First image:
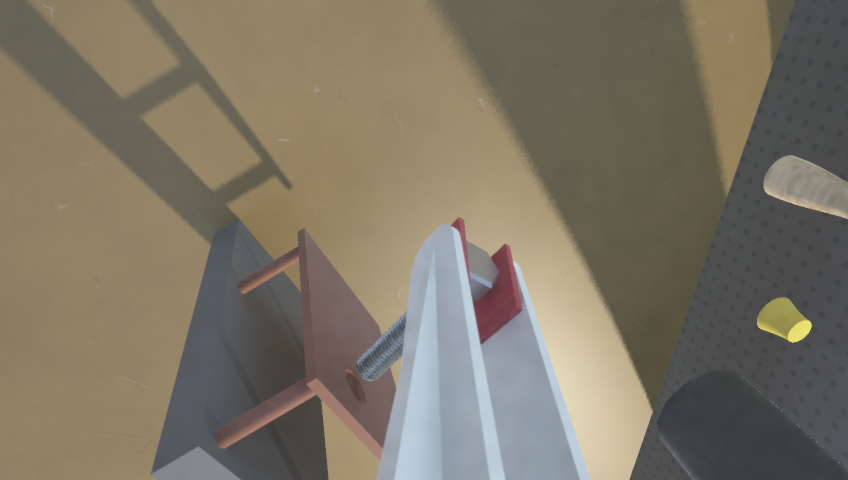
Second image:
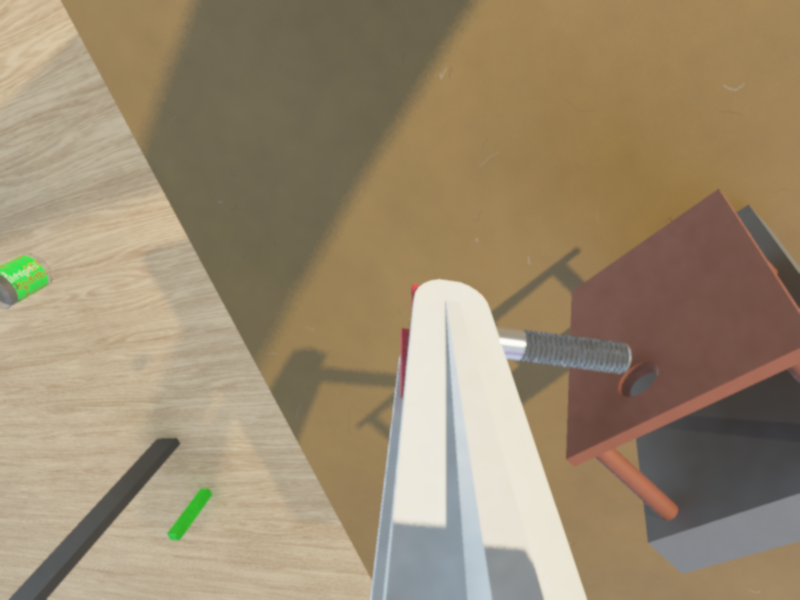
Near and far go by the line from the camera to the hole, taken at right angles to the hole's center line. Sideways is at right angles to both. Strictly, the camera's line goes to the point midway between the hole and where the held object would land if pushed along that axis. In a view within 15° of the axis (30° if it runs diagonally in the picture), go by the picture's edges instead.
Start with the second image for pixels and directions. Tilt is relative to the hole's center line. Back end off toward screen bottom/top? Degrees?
Toward screen bottom, 33°
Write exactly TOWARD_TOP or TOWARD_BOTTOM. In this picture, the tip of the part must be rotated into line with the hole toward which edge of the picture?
TOWARD_BOTTOM
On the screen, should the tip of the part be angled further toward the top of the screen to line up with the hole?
No
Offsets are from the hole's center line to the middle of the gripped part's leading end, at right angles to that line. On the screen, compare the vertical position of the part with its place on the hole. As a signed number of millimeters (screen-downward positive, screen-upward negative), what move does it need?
+1.1 mm
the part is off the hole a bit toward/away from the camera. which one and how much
away, 3.5 mm
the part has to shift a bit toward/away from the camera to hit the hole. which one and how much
toward, 3.5 mm
